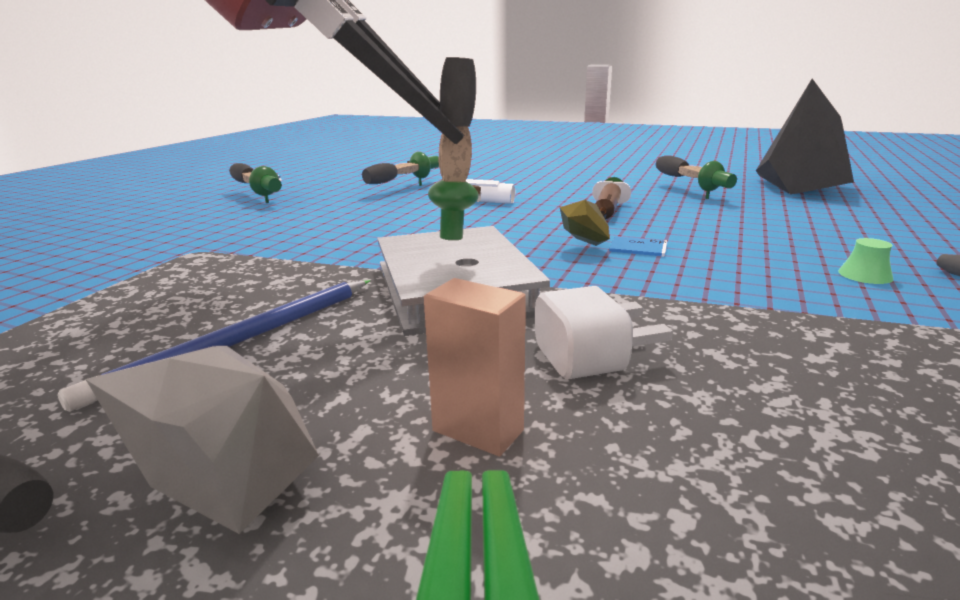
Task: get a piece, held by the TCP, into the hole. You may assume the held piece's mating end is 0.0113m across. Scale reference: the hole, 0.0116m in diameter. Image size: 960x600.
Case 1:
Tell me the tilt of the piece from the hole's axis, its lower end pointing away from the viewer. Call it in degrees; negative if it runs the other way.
-5
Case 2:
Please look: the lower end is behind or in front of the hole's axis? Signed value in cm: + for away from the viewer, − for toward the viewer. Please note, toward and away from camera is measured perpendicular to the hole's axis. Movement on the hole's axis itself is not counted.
0.04
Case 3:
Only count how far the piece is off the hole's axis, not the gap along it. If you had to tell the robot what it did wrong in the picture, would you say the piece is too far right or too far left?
I'd say it's too far left.
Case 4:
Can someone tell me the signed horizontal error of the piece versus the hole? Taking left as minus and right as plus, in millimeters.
-7.2 mm
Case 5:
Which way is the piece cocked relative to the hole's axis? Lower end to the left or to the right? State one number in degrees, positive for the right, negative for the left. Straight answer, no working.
-5
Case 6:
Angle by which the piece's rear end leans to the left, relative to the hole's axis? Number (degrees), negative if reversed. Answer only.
-5
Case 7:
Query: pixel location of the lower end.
(451, 237)
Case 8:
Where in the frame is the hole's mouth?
(467, 262)
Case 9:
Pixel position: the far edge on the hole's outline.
(466, 258)
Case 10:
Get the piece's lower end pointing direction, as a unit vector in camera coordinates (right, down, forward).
[-0.06, 0.95, 0.32]
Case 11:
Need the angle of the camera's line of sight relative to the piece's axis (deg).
77°
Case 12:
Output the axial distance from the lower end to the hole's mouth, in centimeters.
1.26 cm
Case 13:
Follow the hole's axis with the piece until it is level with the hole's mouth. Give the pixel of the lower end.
(452, 262)
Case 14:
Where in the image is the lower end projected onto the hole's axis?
(466, 237)
